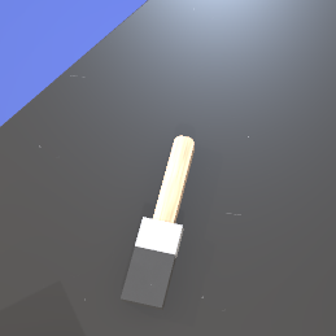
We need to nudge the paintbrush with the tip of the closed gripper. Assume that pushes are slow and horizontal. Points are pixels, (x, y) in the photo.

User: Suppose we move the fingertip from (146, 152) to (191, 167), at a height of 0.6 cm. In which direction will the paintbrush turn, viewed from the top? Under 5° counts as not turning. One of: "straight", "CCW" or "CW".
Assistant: CW
